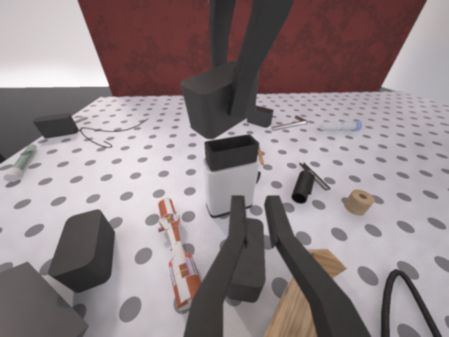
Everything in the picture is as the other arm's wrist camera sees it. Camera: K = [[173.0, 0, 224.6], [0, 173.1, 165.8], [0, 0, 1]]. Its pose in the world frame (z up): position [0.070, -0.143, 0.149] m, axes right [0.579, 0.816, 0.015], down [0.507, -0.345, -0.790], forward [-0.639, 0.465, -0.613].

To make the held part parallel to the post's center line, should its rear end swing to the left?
no
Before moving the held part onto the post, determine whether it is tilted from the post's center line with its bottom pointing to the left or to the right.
right
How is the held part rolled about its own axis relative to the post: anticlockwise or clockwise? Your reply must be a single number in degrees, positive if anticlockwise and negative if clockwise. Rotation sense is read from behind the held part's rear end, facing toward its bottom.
23.3
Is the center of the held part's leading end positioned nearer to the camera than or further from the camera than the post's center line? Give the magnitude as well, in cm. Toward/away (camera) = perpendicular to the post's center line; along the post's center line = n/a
nearer, 0.2 cm
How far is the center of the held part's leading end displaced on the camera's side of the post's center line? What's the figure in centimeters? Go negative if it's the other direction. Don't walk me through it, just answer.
0.2
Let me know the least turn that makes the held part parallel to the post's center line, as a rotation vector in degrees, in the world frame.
[-9, -7, 0]
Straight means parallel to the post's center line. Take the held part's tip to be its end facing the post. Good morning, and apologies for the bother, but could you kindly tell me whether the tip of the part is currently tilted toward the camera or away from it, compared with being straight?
Away
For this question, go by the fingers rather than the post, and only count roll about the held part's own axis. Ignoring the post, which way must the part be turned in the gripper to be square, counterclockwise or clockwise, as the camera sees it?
It must be turned clockwise in the gripper.
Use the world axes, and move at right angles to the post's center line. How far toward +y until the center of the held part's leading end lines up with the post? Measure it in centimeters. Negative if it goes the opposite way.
0.7
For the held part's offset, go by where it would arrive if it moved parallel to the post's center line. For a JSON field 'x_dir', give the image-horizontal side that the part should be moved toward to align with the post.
right
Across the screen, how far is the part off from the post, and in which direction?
6 mm to the left
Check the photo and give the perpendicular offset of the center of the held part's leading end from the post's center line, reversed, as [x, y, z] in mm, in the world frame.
[2.0, 6.6, 0.0]
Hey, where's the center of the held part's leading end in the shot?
[224, 118]
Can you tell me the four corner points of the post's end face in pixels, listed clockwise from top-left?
[203, 141], [250, 133], [260, 144], [209, 153]
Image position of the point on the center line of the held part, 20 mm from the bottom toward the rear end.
[222, 91]
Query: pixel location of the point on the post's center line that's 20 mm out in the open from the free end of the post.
[232, 119]
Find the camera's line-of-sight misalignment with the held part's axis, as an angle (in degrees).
56.6°
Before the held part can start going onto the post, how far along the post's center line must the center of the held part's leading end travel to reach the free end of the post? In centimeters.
2.1 cm
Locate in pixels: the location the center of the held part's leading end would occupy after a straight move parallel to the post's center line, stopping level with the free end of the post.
[223, 144]
